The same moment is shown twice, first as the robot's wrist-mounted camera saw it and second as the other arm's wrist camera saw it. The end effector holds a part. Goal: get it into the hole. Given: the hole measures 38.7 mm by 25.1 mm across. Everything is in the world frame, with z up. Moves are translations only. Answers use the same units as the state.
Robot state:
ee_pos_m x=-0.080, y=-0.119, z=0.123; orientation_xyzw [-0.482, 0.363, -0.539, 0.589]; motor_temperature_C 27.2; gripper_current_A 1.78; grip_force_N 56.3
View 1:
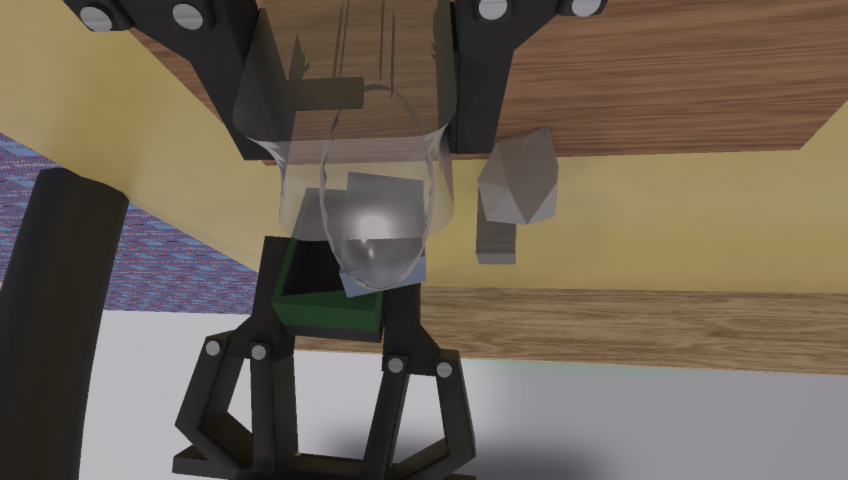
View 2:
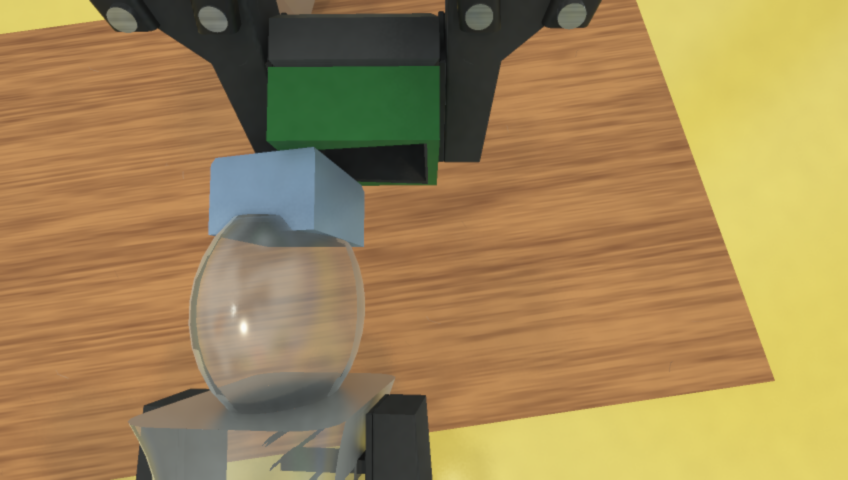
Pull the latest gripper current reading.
1.78 A
